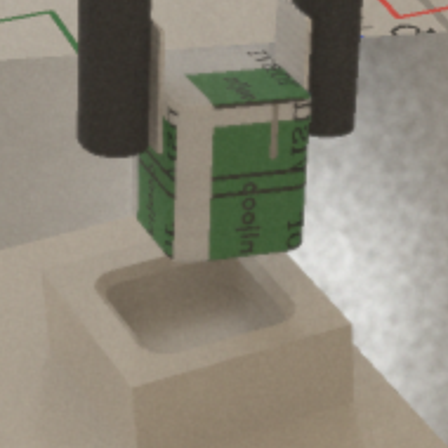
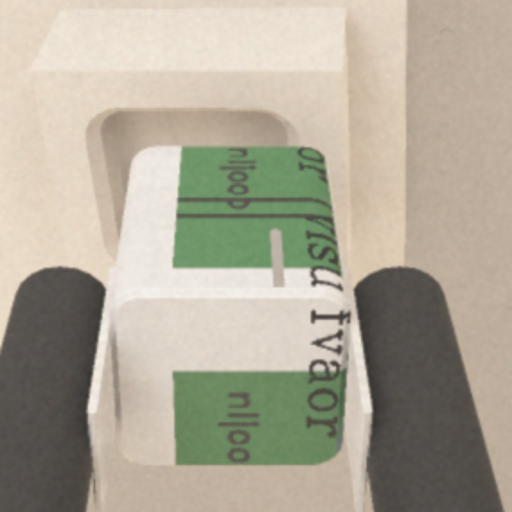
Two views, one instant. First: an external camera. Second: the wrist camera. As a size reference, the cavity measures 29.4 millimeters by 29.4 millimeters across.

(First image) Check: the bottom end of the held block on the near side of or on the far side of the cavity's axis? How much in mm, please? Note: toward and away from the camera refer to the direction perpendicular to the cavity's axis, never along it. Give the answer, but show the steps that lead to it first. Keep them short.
The first image: leading end at (215, 230), cavity at (194, 296)
The second image: leading end at (229, 225), cavity at (197, 195)
Let g be the gap along the axis, d the offset away from the first image's camera, and s the offset to the right in the first image
s ≈ 4.9 mm
In the first image it looks 12.8 mm out along the axis: 0.84 g + 0.54 d = 12.8
In the second image it looks 3.3 mm out along the axis: 0.65 g - 0.76 d + 0.1 s = 3.3
Solving: g = 11.4 mm, d = 6.0 mm
Final answer: Far side, 6.0 mm

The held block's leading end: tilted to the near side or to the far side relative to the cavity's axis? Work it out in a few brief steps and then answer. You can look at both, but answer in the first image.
If it were straight, the held block would be seen about 59° from end-on
It's seen about 66° from end-on
Its tail end leans 66 - 59 = 7° to the far side, so its leading end points to the near side
Final answer: Near side

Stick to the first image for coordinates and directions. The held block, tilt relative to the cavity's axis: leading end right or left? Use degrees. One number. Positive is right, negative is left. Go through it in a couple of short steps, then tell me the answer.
Leading end at (215, 230)
30 mm back along its center line: (221, 86)
If it were straight, that would be at (208, 95)
The difference has a component of 13.2 px right
At about 5.24 px/mm, that's 13.2 / 5.24 = 2.5 mm
Its tail end leans asin(2.5 / 30) = 5° that way, so its leading end points left
Final answer: -5

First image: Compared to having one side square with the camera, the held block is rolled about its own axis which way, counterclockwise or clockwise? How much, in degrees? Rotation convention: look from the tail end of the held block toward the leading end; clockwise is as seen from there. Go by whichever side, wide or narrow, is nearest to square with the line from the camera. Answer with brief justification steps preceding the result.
Across its leading end, its midline runs from (152, 237) to (277, 223)
Square to the camera, that would run from (148, 227) to (282, 233)
So it's rolled about 21° counterclockwise
Final answer: Counterclockwise, 21 deg

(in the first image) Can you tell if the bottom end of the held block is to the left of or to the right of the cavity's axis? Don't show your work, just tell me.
Right

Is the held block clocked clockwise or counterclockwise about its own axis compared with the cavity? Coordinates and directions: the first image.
Clockwise

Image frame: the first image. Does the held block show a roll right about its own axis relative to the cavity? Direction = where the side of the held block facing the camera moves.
No
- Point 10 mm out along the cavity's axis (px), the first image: (192, 253)
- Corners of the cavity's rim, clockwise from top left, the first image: (97, 279), (230, 243), (293, 313), (155, 352)
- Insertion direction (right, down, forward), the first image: [-0.01, 0.79, 0.61]
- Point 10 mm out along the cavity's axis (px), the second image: (187, 237)
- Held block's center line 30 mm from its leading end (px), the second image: (229, 372)
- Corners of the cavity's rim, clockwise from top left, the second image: (93, 118), (285, 119), (294, 266), (118, 262)
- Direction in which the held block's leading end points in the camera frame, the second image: [0.00, -0.44, 0.90]
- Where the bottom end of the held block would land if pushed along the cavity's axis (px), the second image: (238, 177)
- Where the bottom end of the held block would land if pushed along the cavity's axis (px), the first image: (218, 279)

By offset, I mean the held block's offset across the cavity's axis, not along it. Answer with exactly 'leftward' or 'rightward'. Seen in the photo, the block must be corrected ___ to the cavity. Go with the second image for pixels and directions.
leftward

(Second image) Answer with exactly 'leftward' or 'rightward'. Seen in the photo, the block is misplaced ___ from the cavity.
rightward
